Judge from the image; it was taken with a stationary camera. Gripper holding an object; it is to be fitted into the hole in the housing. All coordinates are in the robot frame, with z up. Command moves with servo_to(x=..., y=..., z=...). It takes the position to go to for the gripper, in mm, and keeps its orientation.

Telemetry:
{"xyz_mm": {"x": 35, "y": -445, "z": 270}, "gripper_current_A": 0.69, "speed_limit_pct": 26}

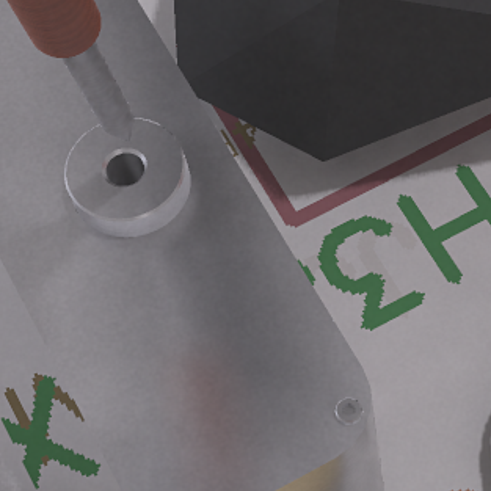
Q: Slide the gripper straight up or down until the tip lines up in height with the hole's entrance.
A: servo_to(x=35, y=-445, z=261)
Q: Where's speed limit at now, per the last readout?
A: 26%
